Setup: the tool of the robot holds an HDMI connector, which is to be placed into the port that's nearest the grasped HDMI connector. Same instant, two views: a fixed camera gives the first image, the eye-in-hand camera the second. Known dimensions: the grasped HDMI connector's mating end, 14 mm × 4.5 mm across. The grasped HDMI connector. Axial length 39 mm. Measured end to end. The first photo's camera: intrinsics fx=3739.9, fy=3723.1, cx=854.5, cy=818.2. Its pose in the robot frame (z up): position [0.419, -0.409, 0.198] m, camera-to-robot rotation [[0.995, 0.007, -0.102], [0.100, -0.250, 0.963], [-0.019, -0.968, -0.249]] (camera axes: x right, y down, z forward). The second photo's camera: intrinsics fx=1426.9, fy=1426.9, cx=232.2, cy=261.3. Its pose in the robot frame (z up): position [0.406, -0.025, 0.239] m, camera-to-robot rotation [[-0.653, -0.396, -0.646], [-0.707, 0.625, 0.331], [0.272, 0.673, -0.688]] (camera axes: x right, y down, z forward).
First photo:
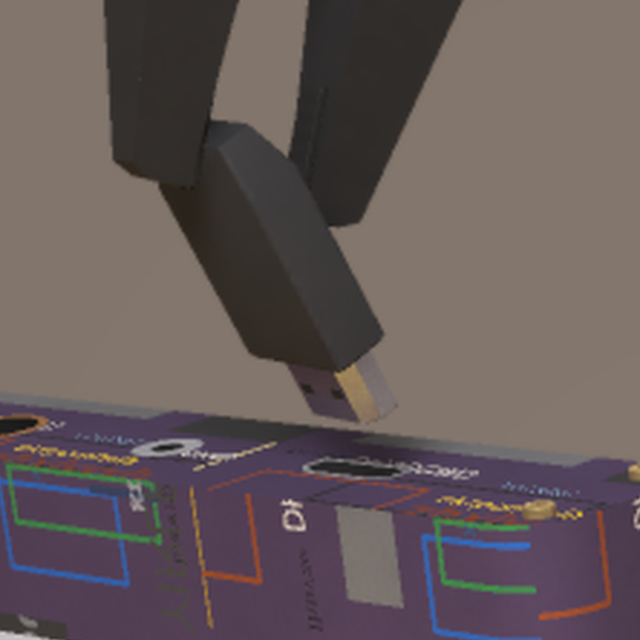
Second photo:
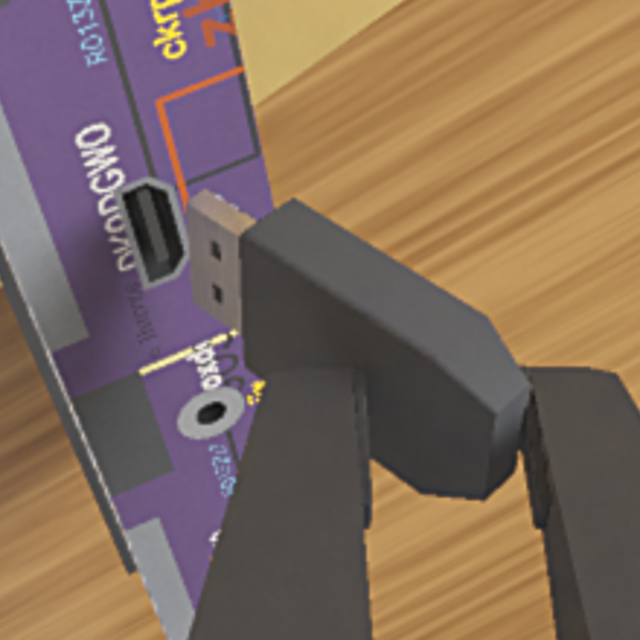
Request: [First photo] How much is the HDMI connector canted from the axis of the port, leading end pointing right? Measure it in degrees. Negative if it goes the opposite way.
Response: 19
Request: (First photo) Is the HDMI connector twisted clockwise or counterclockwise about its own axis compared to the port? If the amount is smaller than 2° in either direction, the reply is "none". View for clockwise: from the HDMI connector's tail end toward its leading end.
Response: Clockwise
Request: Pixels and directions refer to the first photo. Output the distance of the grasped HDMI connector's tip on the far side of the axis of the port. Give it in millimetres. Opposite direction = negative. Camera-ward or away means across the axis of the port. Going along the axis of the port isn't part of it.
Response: -5
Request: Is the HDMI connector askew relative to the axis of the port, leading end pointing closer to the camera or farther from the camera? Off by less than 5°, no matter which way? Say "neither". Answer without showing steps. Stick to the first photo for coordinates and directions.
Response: Farther
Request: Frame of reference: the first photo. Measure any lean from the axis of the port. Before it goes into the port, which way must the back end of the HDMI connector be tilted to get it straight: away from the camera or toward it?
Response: The back end must be tilted 14° away from the camera.
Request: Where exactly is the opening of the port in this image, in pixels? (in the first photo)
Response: (353, 469)
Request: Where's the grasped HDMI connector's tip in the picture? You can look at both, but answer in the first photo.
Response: (351, 409)
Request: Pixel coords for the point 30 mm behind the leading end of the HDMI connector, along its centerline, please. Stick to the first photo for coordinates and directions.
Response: (237, 197)
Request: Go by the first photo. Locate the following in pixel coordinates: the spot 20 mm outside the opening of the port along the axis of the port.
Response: (332, 307)
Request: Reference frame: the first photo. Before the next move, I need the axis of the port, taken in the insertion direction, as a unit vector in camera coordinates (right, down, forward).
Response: [0.08, 0.94, 0.33]
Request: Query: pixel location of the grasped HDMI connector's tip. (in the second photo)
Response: (203, 241)
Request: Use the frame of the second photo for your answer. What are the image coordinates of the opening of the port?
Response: (156, 231)
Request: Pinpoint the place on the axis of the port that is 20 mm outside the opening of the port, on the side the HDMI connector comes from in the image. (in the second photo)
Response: (222, 356)
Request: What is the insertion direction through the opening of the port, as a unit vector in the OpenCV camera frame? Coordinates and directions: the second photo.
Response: [-0.37, -0.64, 0.68]
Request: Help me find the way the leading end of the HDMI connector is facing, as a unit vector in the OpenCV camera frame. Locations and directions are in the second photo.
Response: [-0.71, -0.47, 0.53]
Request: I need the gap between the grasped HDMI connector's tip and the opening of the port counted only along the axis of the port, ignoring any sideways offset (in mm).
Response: 9 mm
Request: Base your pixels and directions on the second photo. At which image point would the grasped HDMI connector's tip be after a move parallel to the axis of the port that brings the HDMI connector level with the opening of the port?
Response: (175, 191)
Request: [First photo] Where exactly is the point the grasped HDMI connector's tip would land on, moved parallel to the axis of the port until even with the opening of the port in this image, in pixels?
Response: (360, 479)
